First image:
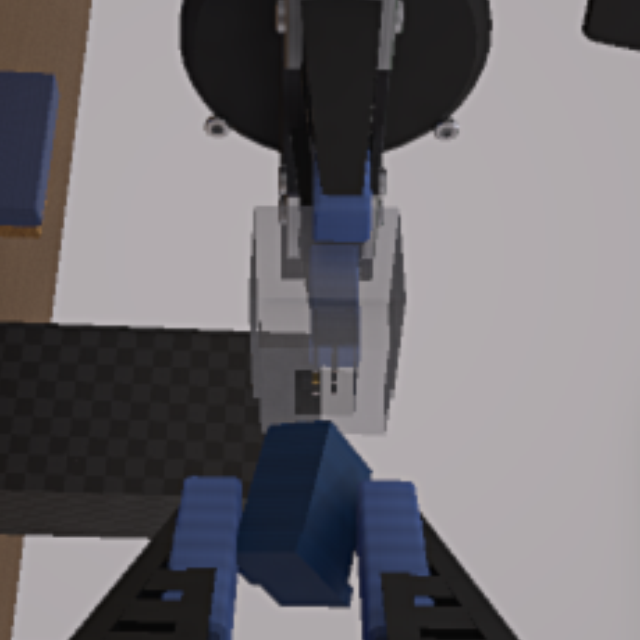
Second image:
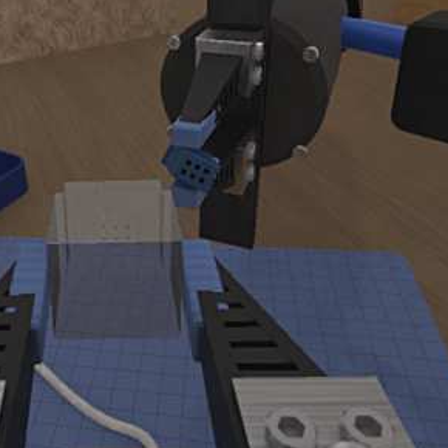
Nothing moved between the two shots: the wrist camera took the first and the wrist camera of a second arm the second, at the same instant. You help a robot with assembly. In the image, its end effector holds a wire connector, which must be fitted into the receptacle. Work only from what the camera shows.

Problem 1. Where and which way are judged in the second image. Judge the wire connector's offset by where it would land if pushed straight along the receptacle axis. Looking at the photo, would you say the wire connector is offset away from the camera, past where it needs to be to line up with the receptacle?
Yes
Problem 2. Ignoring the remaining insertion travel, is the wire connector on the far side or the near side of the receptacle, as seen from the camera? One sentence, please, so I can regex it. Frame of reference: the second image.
It is on the far side.
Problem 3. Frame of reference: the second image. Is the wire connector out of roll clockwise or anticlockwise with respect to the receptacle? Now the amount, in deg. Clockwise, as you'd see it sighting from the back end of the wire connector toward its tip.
anticlockwise, 29 degrees
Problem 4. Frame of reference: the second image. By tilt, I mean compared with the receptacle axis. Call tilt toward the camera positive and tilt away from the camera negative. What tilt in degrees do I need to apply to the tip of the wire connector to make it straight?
-12°
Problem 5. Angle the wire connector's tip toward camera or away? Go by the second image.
away
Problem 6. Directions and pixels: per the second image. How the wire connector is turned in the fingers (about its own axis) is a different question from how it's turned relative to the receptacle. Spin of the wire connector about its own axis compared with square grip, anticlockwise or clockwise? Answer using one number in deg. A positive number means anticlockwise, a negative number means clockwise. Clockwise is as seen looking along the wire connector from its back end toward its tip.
29
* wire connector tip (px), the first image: (321, 445)
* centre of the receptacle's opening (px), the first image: (325, 393)
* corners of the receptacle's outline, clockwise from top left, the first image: (294, 369), (357, 370), (353, 415), (294, 414)
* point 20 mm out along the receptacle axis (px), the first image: (325, 530)
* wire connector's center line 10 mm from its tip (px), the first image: (299, 533)
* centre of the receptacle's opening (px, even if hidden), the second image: (113, 217)
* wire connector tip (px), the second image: (196, 172)
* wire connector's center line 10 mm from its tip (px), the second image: (188, 162)
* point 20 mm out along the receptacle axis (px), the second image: (112, 172)
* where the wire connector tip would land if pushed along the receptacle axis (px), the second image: (211, 219)
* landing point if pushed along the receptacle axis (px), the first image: (321, 292)
